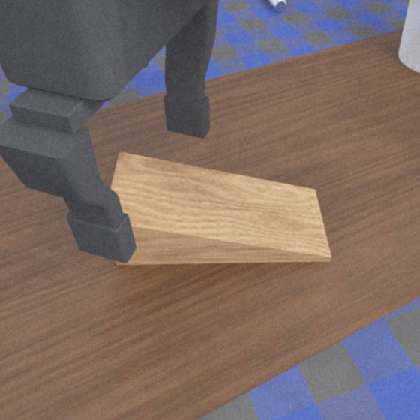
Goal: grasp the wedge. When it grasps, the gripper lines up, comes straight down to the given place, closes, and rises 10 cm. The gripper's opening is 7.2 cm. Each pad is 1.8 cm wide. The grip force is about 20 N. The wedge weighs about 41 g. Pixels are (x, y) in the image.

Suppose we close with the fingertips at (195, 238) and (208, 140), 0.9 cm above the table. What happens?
A finger hits the wedge on the way in.
